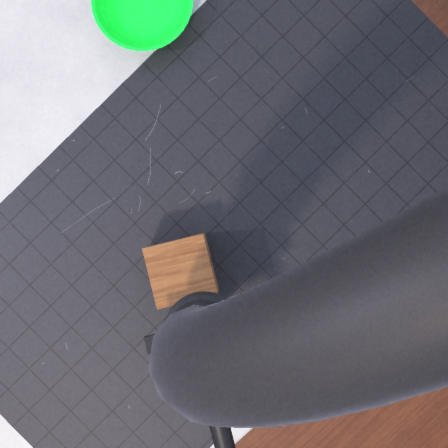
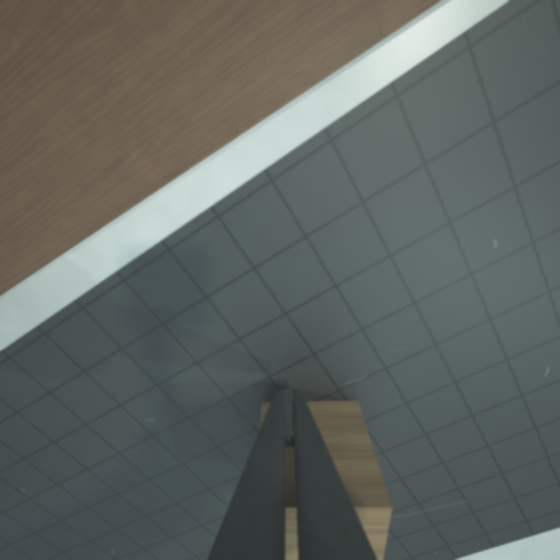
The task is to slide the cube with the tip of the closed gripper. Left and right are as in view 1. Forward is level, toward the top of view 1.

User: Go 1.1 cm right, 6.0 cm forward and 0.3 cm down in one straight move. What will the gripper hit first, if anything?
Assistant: The cube
